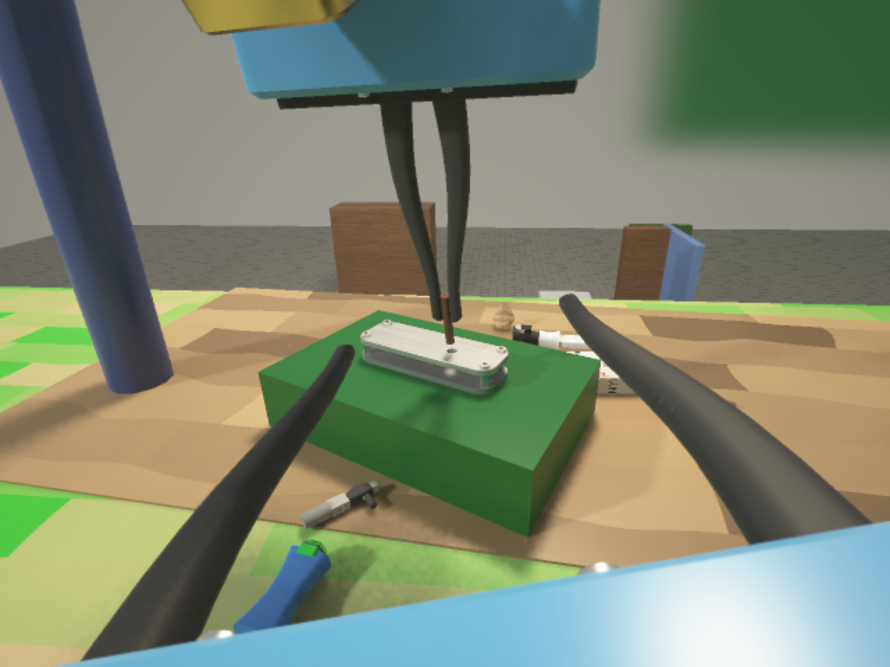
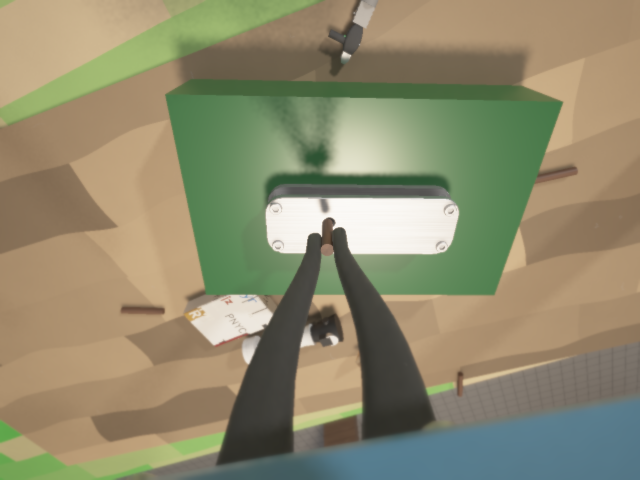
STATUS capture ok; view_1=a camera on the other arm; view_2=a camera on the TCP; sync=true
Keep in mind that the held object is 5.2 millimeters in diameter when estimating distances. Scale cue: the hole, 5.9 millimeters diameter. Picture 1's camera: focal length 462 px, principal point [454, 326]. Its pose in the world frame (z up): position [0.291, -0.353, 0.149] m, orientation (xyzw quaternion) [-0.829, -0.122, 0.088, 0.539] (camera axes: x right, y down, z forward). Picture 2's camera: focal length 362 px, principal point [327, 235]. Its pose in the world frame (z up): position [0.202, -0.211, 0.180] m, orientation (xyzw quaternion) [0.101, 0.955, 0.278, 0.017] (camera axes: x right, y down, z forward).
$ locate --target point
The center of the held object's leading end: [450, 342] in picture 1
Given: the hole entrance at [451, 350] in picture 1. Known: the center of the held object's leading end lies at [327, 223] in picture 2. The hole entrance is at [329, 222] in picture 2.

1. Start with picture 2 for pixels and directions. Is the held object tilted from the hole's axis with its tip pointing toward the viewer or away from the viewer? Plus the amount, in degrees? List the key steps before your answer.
Tip at [327, 223]
30 mm back along its center line: [327, 248]
If it were straight, that would be at [329, 261]
The difference has a component of 12.1 px toward the viewer
At about 2.04 px/mm, that's 12.1 / 2.04 = 5.9 mm
Its rear end leans asin(5.9 / 30) = 11° that way, so its tip points away from the viewer
Answer: Away, 11°
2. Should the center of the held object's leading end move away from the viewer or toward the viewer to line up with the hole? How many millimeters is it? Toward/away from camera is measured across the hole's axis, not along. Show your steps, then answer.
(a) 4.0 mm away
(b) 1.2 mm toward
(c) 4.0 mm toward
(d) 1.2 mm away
Picture 2: tip at [327, 223], hole at [329, 222]
Picture 1: tip at [450, 342], hole at [451, 350]
Let g be the gap along the axis, d the offset away from picture 2's camera, and s the offset to the right in picture 2
s ≈ -1.0 mm
In picture 2 it looks 0.4 mm out along the axis: 0.51 g + 0.86 d = 0.4
In picture 1 it looks 4.9 mm out along the axis: 0.89 g + 0.4 d + 0.21 s = 4.9
Solving: g = 7.5 mm, d = -4.0 mm
Answer: a
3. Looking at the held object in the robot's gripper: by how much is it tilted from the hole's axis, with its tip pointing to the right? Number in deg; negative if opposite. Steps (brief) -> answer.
Tip at [327, 223]
30 mm back along its center line: [327, 248]
If it were straight, that would be at [329, 261]
The difference has a component of 1.1 px to the left
At about 2.51 px/mm, that's 1.1 / 2.51 = 0.4 mm
Its rear end leans asin(0.4 / 30) = 1° that way, so its tip points to the right
Answer: 1
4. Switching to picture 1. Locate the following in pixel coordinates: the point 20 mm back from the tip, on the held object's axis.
[446, 313]
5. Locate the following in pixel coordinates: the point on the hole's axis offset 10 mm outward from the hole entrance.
[451, 335]
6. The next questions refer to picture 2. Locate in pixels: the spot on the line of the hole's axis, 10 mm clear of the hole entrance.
[329, 233]
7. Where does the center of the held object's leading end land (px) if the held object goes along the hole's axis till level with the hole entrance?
[326, 215]
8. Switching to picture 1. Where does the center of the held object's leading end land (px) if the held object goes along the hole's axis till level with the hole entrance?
[450, 353]
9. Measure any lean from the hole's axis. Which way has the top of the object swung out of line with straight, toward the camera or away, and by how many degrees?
Toward the camera, 10°
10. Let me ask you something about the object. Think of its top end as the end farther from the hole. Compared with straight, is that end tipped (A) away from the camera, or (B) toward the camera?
B
